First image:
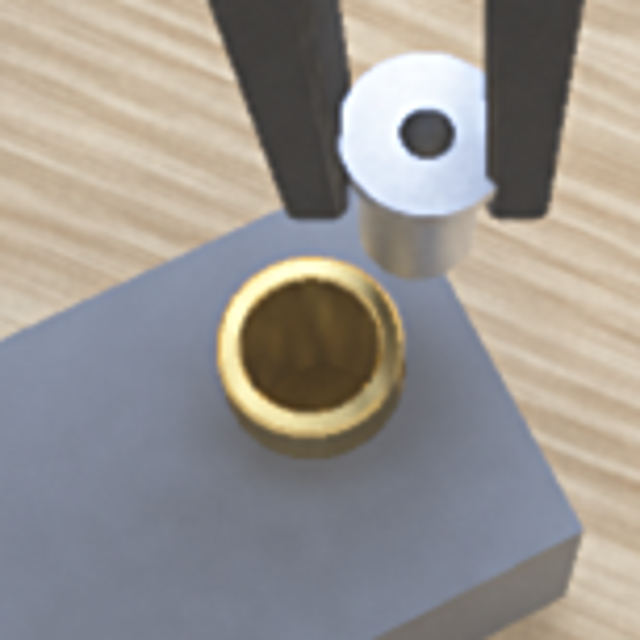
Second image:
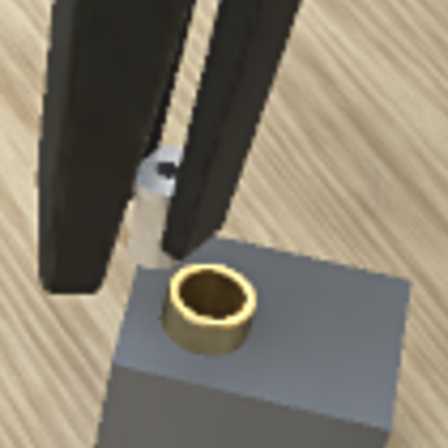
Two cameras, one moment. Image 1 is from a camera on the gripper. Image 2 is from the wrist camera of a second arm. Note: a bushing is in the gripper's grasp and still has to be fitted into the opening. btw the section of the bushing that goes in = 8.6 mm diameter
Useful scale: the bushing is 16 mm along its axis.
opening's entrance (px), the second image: (212, 293)
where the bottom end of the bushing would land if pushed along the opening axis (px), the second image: (147, 287)
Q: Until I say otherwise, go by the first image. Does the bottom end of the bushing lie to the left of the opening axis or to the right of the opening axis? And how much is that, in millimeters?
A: right, 8 mm
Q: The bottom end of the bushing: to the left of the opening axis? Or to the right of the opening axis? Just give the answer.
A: right
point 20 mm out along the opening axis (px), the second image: (234, 200)
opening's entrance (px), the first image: (310, 343)
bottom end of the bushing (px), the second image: (155, 250)
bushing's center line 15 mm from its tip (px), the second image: (166, 176)
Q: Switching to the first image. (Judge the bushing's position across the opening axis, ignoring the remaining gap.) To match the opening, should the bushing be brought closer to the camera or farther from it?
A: Closer
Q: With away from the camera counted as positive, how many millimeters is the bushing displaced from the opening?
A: 6 mm
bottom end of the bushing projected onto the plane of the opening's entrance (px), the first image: (416, 264)
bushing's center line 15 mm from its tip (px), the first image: (426, 140)
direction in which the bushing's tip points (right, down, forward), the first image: [-0.08, 0.39, 0.92]
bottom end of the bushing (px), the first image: (416, 224)
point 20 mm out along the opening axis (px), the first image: (295, 247)
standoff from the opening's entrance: 8 mm
